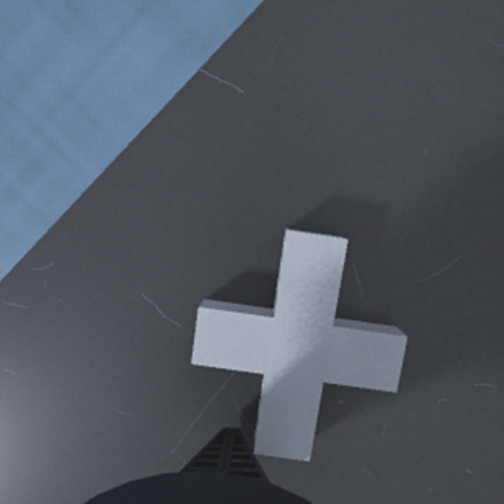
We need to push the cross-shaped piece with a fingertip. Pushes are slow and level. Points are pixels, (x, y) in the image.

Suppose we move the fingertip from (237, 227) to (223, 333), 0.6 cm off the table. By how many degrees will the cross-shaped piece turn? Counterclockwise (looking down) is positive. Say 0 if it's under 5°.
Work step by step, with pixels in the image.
In the image, it goes mostly down.
The center of mass is at (297, 344).
The push's line passes left of the center of mass.
Pushing down, left of the center of mass, turns it counterclockwise.
Answer: 24
